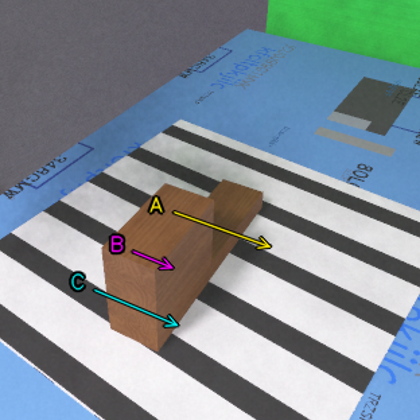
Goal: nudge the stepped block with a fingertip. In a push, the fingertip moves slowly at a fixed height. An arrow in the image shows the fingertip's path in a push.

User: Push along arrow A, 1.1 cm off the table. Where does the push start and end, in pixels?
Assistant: From (174, 212) to (269, 246)

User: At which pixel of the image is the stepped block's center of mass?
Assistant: (176, 254)

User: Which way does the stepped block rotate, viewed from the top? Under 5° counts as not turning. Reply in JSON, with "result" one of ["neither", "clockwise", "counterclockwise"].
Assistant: {"result": "clockwise"}
